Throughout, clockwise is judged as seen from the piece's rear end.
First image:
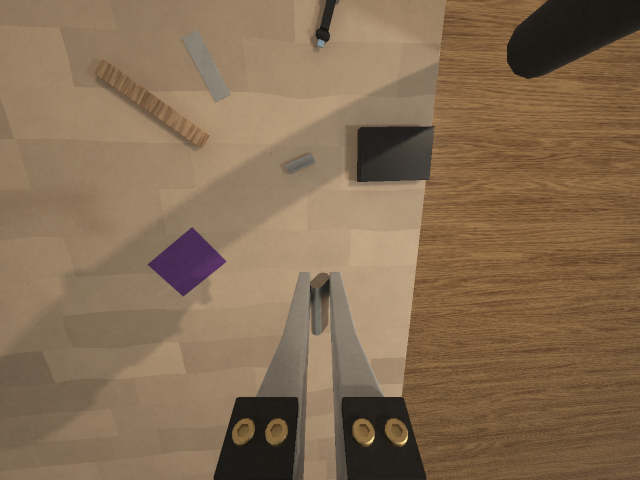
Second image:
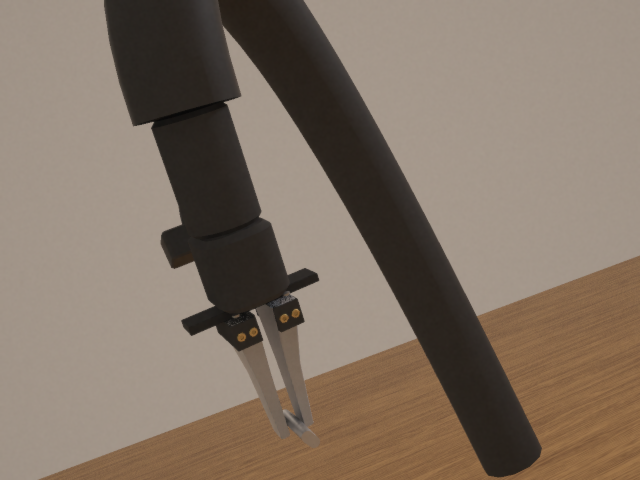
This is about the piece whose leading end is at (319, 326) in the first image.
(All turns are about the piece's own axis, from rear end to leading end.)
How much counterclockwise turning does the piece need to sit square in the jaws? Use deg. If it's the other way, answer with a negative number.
30.9
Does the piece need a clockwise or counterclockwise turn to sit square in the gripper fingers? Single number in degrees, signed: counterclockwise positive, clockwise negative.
30.9
